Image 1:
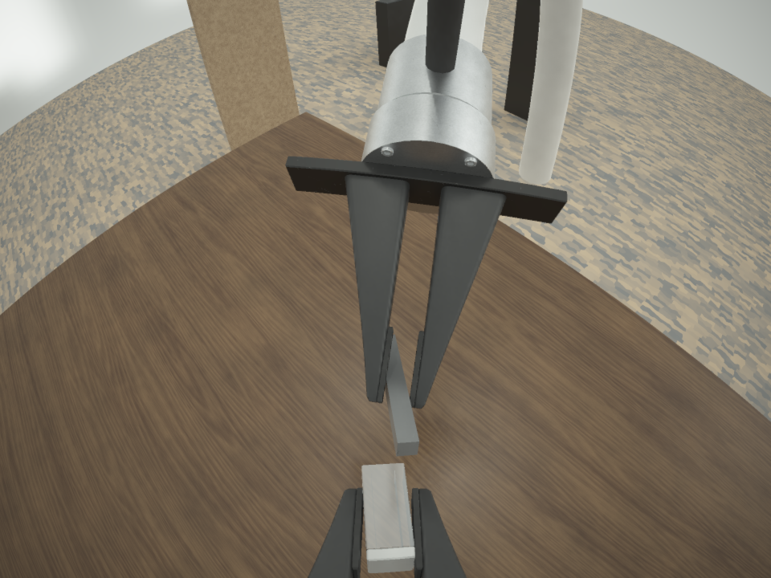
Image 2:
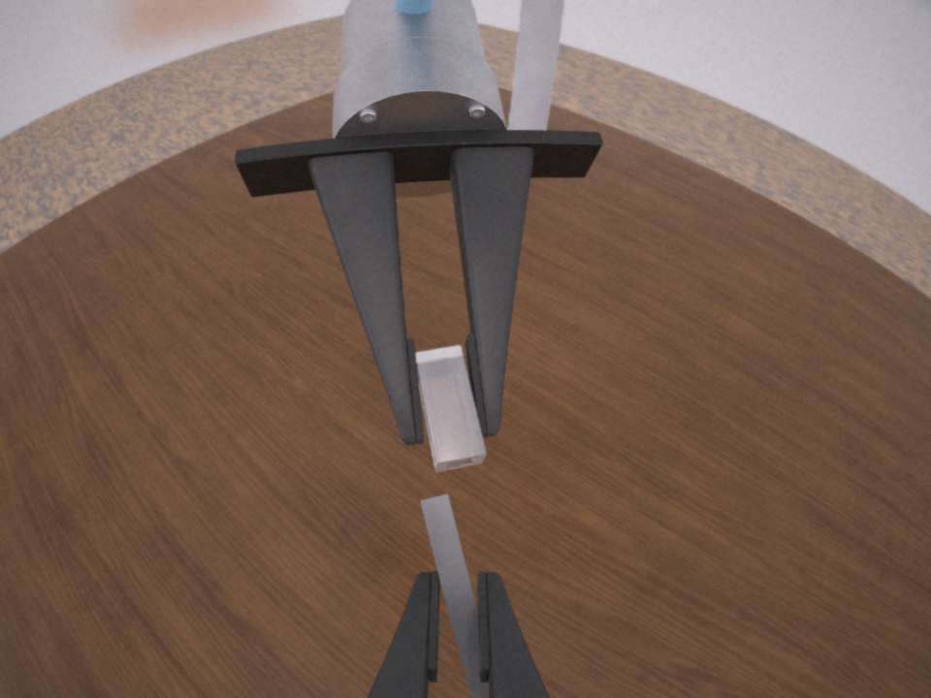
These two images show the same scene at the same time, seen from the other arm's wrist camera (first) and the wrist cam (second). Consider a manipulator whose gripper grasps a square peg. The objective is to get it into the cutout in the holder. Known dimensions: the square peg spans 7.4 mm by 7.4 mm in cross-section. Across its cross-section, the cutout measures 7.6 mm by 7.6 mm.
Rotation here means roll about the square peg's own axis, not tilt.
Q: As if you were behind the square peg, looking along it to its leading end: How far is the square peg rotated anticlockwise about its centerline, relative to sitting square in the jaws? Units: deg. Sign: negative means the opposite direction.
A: -2
